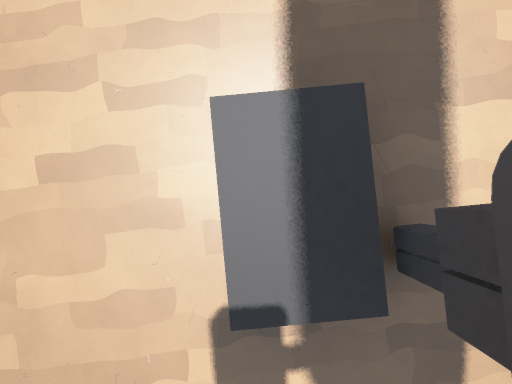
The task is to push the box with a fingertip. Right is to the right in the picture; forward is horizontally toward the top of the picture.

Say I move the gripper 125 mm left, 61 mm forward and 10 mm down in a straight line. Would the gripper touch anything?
Yes.
